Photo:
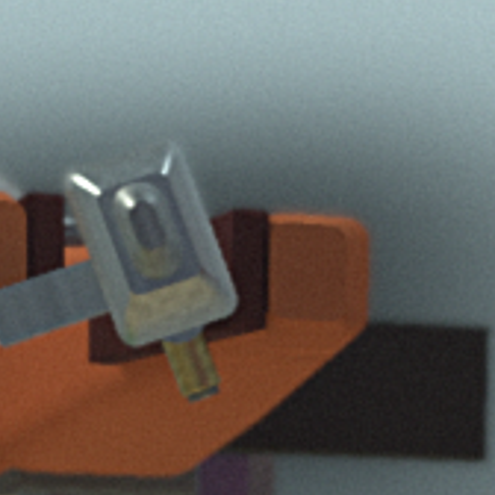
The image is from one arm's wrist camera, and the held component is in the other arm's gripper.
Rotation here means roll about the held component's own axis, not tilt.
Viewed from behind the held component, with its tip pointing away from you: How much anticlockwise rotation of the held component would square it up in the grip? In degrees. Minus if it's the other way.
22
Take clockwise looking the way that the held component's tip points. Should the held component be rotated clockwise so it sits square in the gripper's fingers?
no
